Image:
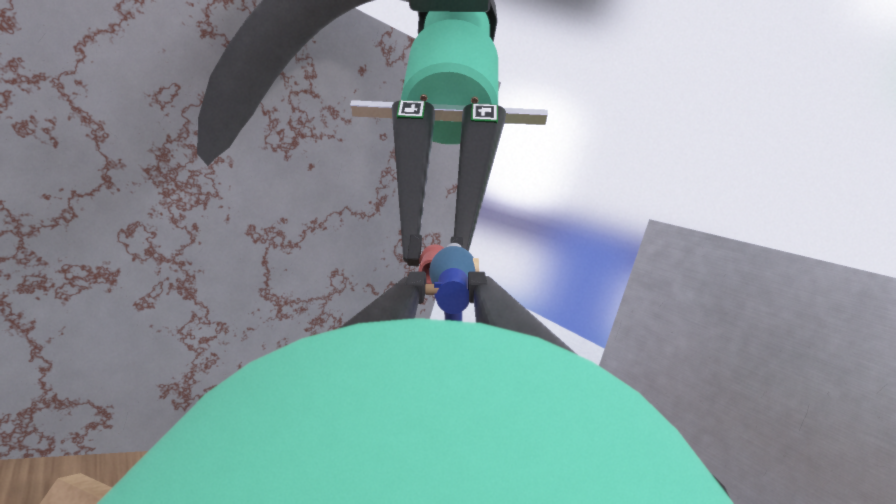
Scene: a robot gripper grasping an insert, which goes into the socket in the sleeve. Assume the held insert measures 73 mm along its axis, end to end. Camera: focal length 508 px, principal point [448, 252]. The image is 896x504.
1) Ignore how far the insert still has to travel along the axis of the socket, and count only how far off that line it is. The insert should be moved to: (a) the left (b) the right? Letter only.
a
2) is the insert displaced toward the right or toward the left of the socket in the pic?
toward the right
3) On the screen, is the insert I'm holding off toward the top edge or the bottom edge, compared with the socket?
top
